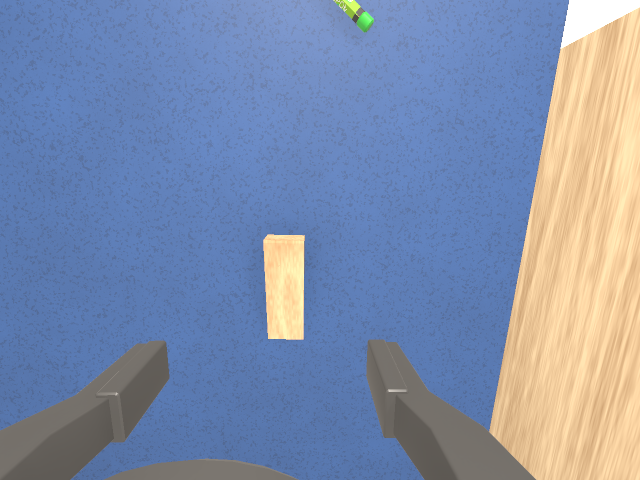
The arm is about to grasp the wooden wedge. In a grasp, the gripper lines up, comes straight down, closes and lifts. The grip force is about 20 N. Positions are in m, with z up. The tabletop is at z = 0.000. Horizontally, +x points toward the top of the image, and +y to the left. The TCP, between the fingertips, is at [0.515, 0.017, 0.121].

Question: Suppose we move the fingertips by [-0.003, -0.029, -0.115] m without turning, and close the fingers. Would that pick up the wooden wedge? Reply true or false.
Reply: false

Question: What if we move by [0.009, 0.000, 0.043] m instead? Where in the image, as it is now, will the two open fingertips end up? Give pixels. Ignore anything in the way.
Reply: [91, 423] and [396, 418]

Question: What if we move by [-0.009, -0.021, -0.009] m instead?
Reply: [226, 365] and [407, 364]
